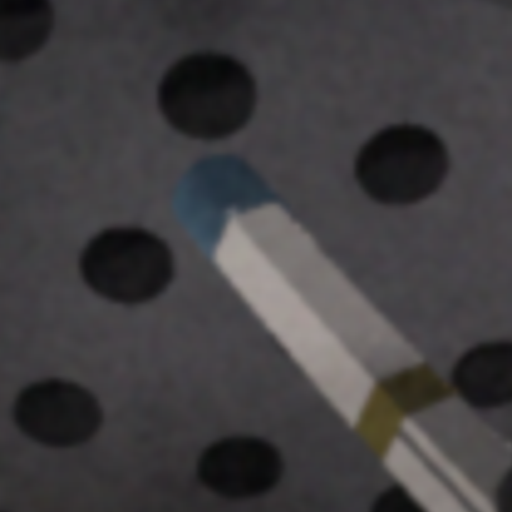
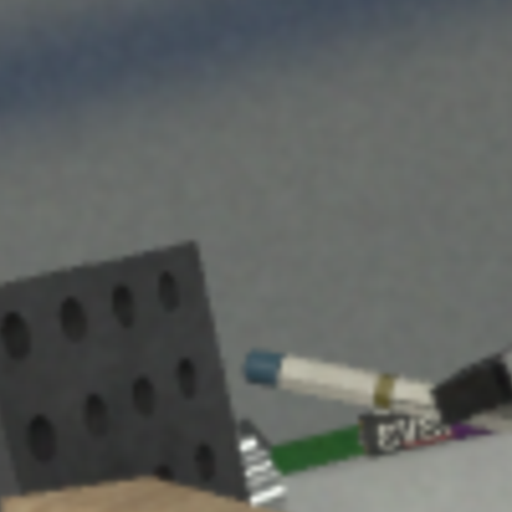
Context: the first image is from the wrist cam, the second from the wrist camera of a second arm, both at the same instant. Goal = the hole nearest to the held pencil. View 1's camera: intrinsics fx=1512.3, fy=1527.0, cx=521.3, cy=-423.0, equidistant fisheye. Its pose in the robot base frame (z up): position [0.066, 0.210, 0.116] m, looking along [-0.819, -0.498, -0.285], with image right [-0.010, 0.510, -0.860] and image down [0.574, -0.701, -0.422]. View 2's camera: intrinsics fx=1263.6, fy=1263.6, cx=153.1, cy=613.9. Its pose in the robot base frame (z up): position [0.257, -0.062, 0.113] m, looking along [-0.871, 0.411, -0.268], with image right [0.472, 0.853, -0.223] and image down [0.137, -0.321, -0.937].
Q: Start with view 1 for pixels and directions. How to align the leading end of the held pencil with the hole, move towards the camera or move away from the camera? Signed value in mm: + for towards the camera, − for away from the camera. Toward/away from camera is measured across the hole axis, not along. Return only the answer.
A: 0
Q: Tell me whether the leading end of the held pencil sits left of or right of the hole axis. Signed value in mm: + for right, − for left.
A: -1
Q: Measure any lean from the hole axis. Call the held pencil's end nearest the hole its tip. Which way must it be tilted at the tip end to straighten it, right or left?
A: right
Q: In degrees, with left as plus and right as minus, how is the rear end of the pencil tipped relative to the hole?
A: -20°
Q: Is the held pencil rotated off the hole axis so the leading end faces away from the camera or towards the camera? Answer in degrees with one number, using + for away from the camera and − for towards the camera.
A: -5
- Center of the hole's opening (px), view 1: (207, 96)
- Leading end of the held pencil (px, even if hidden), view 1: (210, 187)
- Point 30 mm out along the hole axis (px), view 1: (233, 266)
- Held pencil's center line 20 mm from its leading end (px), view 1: (321, 316)
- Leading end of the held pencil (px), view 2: (247, 365)
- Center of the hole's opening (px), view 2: (187, 378)
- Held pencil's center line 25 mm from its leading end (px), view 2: (348, 384)
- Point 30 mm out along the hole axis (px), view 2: (297, 359)
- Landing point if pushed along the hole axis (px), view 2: (185, 375)
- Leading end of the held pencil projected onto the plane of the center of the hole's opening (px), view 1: (198, 97)
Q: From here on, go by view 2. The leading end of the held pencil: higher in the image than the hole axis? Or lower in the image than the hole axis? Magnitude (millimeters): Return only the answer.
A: Higher, 1 mm
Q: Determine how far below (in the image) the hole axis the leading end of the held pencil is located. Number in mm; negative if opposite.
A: -1
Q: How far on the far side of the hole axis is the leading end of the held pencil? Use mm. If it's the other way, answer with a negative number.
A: -1
